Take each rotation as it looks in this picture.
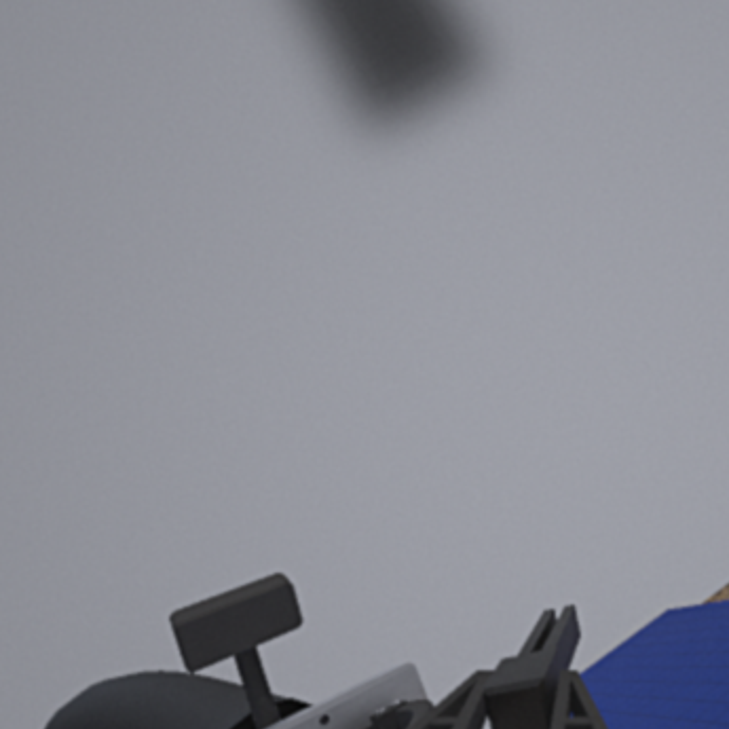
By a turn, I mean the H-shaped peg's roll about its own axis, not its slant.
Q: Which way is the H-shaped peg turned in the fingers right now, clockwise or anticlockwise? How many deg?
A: 12° anticlockwise
